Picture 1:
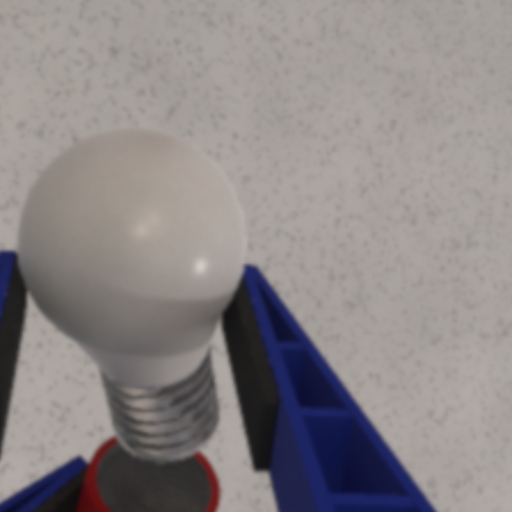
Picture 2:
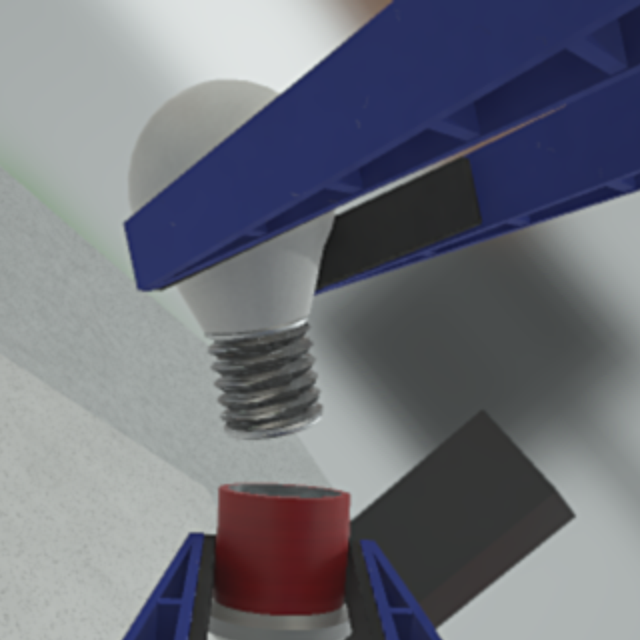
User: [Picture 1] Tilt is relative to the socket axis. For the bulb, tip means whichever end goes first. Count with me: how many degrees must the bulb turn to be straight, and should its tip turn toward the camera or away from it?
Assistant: 5 degrees, toward the camera.
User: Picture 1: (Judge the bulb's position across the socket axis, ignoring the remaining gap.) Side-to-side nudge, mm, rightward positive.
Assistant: 0.9 mm
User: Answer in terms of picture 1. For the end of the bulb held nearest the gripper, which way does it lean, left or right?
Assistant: left
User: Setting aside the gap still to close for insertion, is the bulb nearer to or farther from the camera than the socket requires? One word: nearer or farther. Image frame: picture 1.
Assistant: farther
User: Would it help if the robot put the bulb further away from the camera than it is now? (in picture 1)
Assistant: No
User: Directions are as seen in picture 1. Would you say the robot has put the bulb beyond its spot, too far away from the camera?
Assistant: Yes
